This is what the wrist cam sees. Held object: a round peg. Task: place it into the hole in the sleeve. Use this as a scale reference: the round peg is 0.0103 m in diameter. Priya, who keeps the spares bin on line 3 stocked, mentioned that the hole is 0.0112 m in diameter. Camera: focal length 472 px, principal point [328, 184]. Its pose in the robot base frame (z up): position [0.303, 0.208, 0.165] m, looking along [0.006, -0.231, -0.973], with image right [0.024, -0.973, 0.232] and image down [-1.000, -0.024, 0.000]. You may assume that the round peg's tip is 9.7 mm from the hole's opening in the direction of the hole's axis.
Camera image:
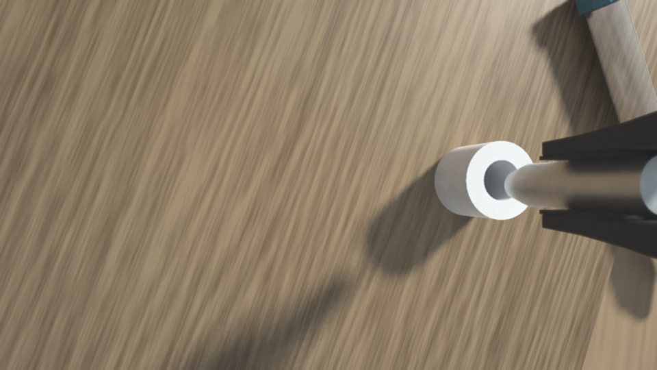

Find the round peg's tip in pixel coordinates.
[516, 184]
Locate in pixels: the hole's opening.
[502, 180]
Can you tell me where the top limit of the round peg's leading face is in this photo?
[516, 171]
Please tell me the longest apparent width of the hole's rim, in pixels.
41 px
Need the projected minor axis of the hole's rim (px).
36 px
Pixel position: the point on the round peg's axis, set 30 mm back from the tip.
[615, 184]
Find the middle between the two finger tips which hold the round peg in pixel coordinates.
[569, 184]
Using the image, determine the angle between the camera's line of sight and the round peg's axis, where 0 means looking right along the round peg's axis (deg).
35.1 degrees
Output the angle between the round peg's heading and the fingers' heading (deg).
0.0 degrees
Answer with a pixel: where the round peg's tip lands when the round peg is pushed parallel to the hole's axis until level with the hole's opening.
[494, 184]
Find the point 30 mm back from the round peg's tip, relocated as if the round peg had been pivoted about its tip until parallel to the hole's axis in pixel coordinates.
[615, 184]
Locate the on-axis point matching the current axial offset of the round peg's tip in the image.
[524, 180]
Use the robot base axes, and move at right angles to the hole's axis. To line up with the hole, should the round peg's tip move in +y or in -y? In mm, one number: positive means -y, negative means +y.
2.3
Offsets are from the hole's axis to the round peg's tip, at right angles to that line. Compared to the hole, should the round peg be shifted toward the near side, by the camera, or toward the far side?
Toward the far side, 2.3 mm.
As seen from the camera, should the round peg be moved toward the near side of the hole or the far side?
far
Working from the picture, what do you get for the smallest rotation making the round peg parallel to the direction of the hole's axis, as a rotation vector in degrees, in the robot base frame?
[0, 0, 0]
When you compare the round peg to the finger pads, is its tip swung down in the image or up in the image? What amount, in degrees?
0.0 degrees
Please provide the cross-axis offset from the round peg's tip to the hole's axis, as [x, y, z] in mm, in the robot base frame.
[1.3, -2.3, 0.0]
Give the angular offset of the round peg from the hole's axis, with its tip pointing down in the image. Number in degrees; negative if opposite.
0.0
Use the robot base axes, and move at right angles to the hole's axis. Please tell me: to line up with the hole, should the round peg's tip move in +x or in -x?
+x
